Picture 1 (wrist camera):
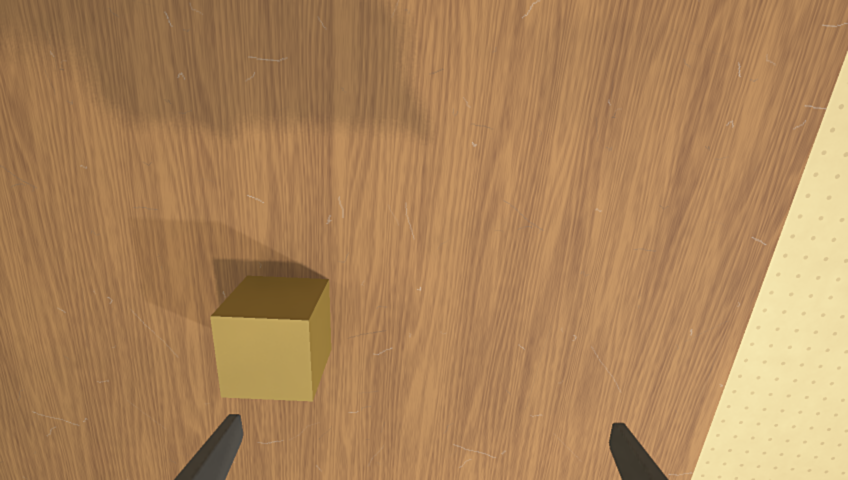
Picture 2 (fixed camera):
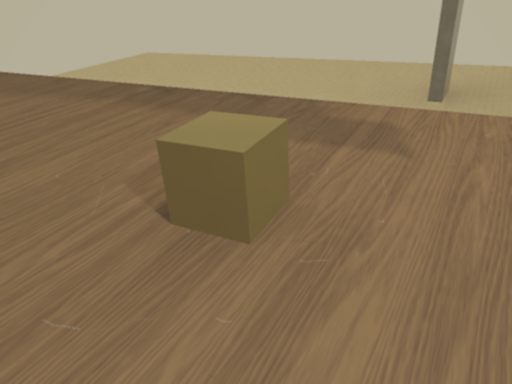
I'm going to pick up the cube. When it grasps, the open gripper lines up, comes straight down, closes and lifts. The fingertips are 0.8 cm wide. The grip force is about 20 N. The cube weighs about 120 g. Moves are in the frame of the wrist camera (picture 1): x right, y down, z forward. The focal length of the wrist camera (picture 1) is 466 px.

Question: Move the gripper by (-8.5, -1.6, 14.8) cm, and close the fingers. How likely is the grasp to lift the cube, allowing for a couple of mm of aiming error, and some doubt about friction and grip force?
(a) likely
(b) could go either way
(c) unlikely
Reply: a

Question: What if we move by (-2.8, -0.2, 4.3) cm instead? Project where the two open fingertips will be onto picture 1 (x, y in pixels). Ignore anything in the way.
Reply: (208, 369) and (474, 375)

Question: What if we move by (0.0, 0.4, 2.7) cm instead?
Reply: (277, 402) and (574, 409)

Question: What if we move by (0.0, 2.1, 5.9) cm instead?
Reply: (304, 418) and (546, 424)

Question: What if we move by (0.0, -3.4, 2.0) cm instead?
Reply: (269, 279) and (582, 285)

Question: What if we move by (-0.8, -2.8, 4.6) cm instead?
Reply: (269, 290) and (531, 295)

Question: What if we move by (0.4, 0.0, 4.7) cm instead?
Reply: (306, 371) and (567, 376)

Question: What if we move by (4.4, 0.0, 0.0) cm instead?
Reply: (421, 424) and (791, 433)
